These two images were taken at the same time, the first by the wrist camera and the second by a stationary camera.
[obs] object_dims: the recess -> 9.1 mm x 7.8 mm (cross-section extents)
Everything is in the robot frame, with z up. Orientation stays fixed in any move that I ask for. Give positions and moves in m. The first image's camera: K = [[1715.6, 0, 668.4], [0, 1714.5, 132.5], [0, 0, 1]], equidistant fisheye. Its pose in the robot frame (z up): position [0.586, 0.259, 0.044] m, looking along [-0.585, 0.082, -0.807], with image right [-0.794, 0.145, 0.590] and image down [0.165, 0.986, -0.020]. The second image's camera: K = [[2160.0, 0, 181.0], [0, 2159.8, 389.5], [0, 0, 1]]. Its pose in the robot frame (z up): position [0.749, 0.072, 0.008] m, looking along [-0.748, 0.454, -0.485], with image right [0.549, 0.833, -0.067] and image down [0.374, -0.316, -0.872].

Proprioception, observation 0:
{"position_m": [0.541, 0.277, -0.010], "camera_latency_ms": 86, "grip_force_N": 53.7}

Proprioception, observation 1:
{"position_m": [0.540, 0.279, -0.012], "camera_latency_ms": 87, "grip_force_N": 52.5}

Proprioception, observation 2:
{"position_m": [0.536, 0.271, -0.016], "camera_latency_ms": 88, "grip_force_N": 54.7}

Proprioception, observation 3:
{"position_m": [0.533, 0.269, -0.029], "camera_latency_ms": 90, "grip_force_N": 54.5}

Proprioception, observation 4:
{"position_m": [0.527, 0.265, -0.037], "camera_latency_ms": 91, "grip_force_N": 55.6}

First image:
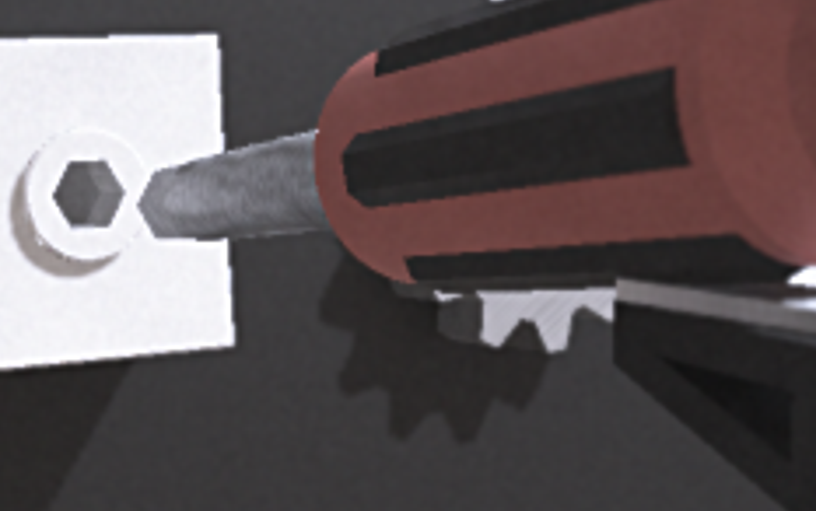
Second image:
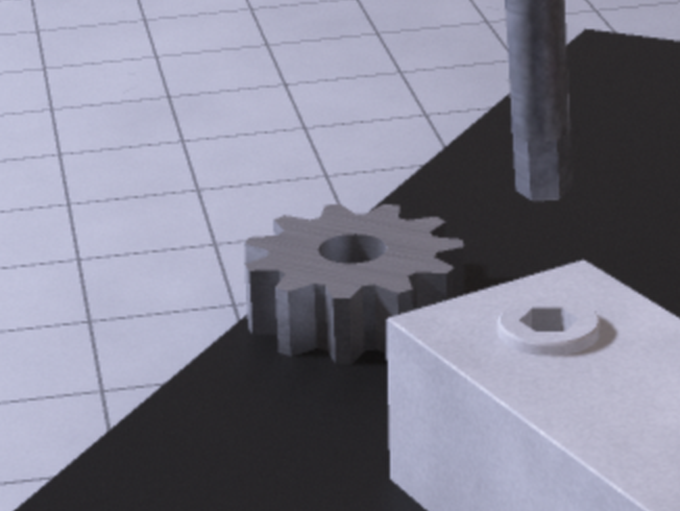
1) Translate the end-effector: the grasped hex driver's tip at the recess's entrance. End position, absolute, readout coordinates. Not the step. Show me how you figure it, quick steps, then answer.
Now at [0.527, 0.265, -0.037]
Move by [0.003, -0.001, -0.020]
x: 0.527 + 0.003 = 0.530
y: 0.265 - 0.001 = 0.264
z: -0.037 - 0.020 = -0.057
Answer: [0.530, 0.264, -0.057]

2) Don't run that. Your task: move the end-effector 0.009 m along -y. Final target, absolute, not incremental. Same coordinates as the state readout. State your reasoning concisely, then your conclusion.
Now at [0.527, 0.265, -0.037]
Move by [0.000, -0.009, 0.000]
x: 0.527 + 0.000 = 0.527
y: 0.265 - 0.009 = 0.256
z: -0.037 + 0.000 = -0.037
Answer: [0.527, 0.256, -0.037]
